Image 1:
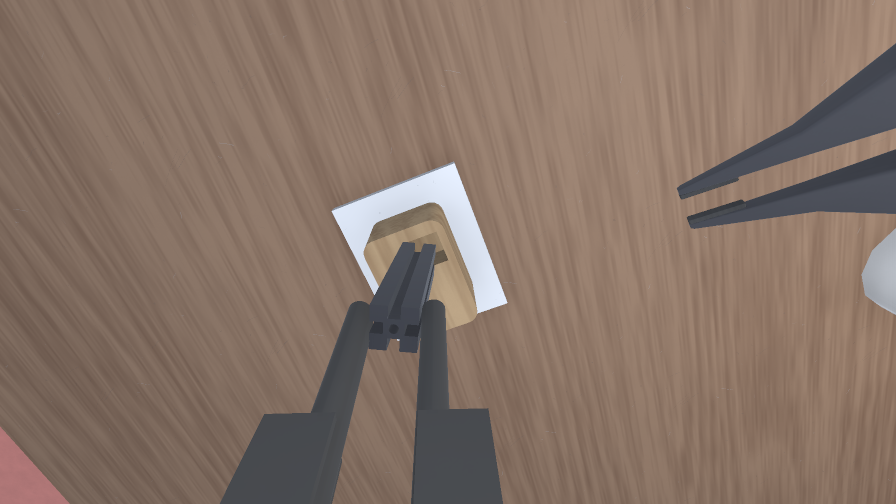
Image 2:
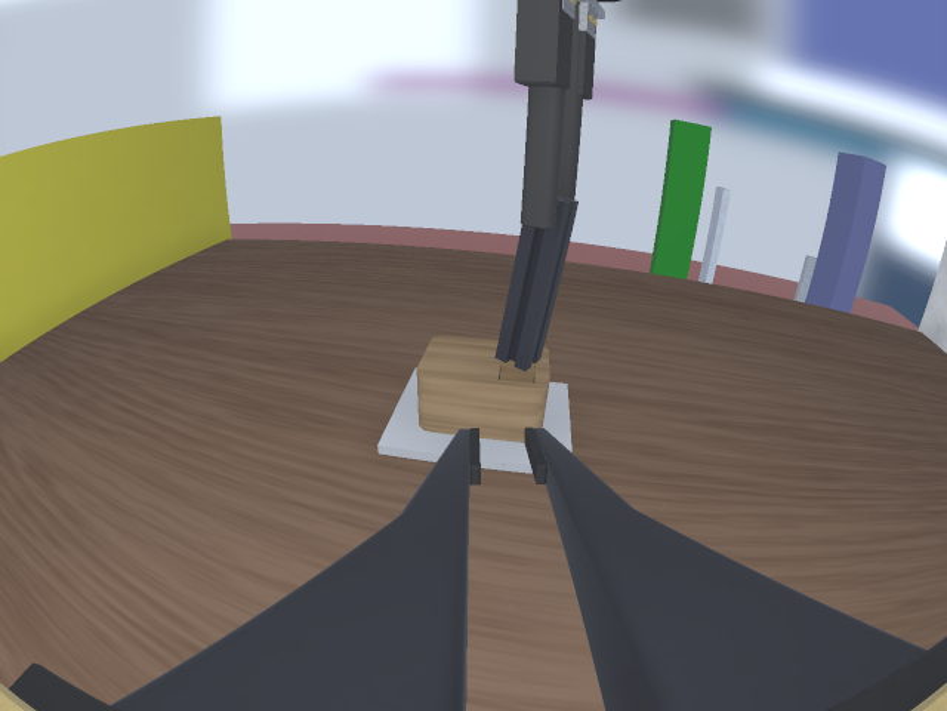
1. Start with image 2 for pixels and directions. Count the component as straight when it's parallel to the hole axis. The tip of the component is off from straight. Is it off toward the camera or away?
toward

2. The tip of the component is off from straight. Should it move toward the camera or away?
away

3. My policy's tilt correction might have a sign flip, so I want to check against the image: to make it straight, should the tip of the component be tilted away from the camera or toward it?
The tip should be tilted away from the camera.

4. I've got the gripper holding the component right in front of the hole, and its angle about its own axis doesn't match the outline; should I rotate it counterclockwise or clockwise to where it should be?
Rotate it 25° counterclockwise.

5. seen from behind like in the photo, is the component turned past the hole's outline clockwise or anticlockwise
clockwise

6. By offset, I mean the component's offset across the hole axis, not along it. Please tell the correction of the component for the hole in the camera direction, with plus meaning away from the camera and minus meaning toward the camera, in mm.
-6 mm

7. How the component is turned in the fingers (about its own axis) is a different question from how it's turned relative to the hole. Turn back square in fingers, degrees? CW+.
-5°

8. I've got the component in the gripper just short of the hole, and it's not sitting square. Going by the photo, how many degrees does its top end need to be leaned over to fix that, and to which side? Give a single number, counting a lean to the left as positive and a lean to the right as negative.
7°
